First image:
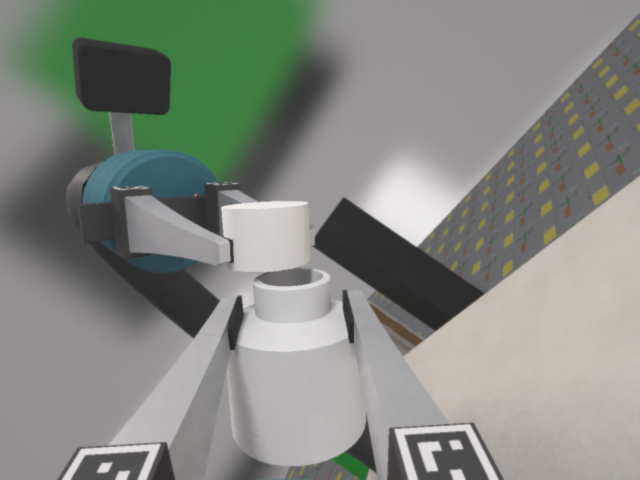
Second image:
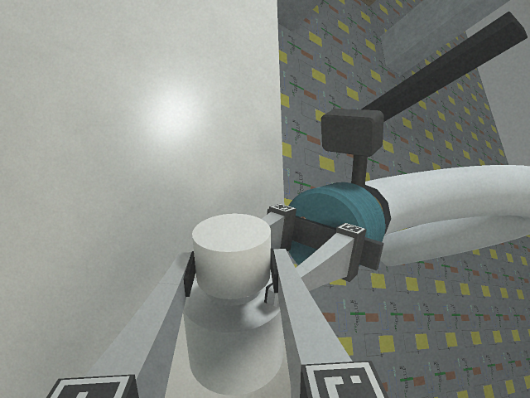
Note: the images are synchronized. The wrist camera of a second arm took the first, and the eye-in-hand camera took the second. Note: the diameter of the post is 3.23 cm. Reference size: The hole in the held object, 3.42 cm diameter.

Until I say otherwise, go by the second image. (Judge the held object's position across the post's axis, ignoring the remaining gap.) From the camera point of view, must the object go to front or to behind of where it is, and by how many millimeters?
To behind, 14.7 mm

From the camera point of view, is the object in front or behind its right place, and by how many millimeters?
In front, 14.7 mm

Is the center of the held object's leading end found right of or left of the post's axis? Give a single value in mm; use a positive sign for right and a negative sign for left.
0.2
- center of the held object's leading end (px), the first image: (269, 262)
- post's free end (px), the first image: (291, 277)
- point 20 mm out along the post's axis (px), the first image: (289, 230)
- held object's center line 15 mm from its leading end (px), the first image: (266, 228)
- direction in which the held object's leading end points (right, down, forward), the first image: [0.04, 0.98, 0.17]
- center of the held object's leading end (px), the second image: (233, 274)
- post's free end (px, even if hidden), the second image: (232, 265)
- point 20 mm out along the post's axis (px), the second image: (231, 233)
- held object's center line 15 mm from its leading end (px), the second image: (232, 249)
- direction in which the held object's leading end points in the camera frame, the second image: [0.00, 0.92, 0.40]
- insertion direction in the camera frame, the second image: [0.00, 0.92, 0.40]
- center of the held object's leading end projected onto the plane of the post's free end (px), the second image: (234, 282)
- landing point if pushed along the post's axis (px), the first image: (269, 272)

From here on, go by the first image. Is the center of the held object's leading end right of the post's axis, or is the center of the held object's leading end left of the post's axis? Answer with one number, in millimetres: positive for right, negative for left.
-9.3

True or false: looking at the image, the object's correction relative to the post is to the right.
True
